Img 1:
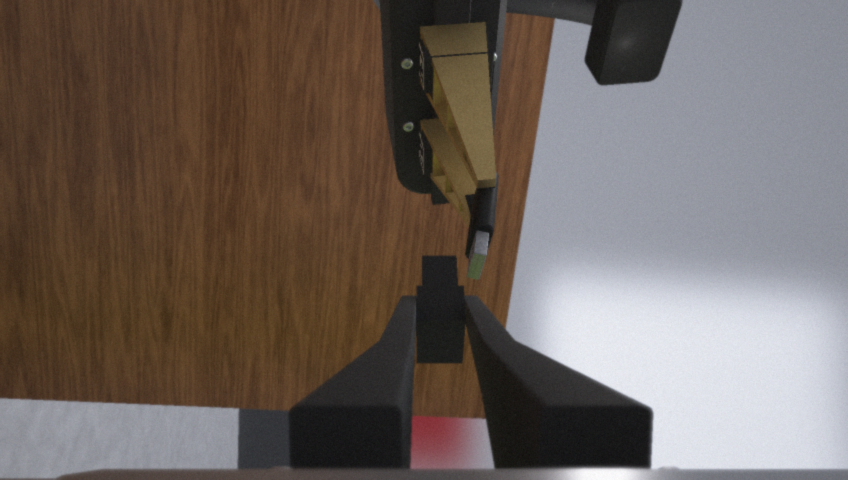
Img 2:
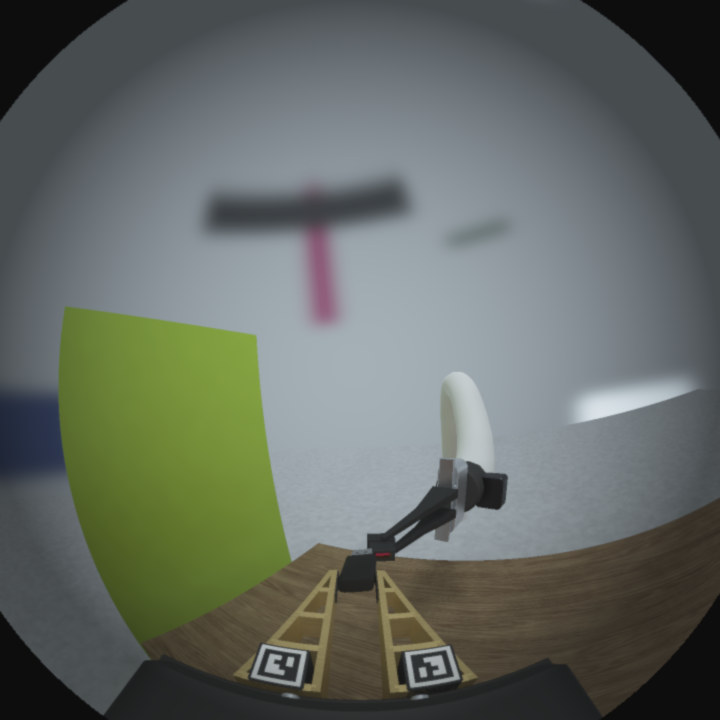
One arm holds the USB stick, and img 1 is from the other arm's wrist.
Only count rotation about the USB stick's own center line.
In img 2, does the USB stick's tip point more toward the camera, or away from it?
Away
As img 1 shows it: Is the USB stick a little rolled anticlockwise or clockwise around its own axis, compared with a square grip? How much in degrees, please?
Clockwise, 9 degrees
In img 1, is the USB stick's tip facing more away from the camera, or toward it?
Toward
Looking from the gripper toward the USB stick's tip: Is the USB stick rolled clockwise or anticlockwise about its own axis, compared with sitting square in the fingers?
Anticlockwise
